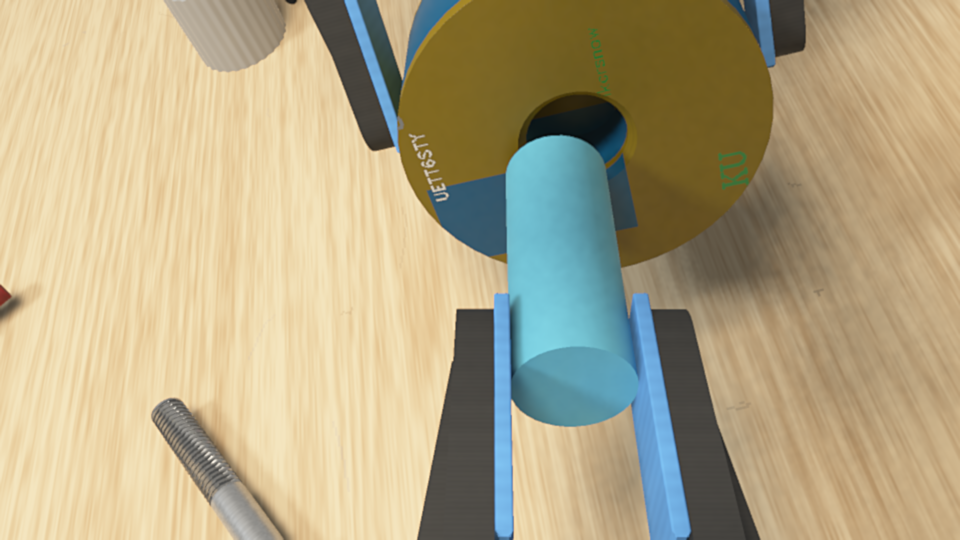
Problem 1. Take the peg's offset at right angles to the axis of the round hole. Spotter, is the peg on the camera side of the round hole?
No
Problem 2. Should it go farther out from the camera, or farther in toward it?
Farther in toward the camera, 4.3 mm.
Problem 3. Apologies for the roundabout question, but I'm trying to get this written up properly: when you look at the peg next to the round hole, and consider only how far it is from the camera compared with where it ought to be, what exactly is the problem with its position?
It's too far from the camera
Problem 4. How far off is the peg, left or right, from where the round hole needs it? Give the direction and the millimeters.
4.0 mm left
